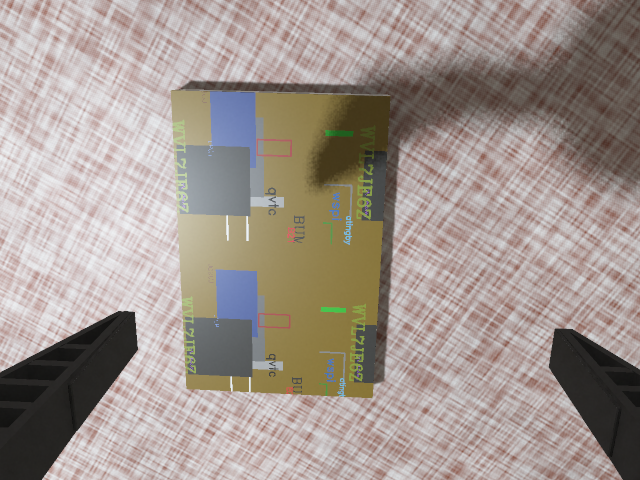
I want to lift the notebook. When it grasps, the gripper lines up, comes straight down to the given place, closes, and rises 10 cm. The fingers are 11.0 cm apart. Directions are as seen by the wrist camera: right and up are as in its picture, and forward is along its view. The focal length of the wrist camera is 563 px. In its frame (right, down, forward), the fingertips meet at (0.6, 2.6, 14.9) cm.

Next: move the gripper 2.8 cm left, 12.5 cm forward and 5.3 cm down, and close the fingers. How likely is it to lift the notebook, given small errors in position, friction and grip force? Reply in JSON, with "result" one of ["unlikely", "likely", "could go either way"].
{"result": "unlikely"}

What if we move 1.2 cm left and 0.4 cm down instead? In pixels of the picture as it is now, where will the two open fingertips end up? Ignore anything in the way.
(93, 343) and (507, 361)

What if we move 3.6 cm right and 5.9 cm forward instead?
(284, 305) and (584, 317)

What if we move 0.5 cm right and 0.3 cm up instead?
(154, 319) and (569, 336)

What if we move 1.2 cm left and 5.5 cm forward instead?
(152, 306) and (455, 318)
